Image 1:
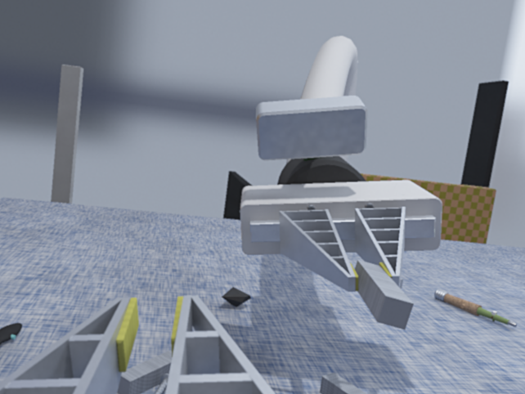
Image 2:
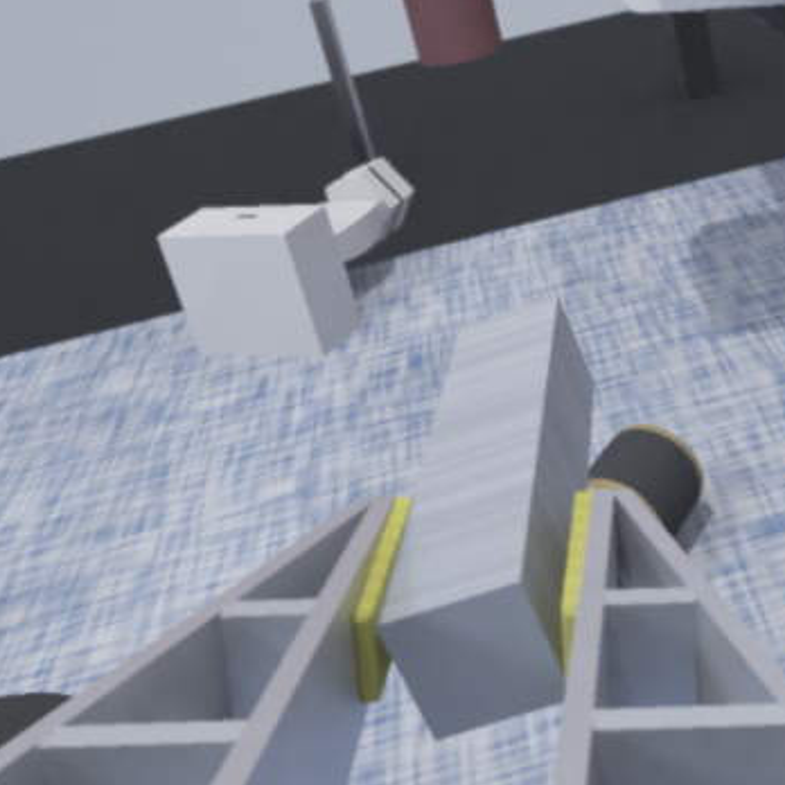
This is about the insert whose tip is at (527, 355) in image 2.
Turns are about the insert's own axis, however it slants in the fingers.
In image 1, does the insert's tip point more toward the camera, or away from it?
toward
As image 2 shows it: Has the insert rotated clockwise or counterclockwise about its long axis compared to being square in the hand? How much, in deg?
17.7 degrees counterclockwise
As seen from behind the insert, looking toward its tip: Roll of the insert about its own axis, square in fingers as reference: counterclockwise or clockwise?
counterclockwise
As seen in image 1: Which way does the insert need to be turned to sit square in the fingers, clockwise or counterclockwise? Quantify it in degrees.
17.7 degrees counterclockwise
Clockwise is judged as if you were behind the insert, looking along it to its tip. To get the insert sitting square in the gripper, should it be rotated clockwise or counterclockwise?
clockwise
